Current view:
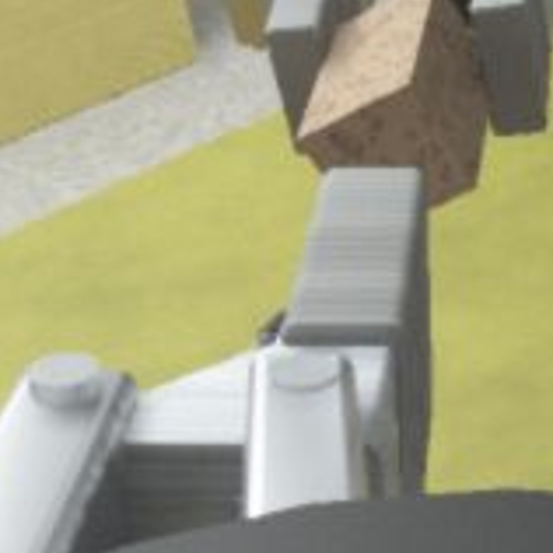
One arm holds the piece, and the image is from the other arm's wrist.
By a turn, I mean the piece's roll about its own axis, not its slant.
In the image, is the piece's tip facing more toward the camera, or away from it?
Toward
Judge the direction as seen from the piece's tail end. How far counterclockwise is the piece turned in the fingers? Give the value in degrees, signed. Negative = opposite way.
-21
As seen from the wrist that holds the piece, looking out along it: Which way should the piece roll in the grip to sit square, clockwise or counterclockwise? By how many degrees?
Counterclockwise, 21°
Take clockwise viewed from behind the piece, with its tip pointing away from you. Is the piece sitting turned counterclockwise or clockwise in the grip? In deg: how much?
Clockwise, 21°
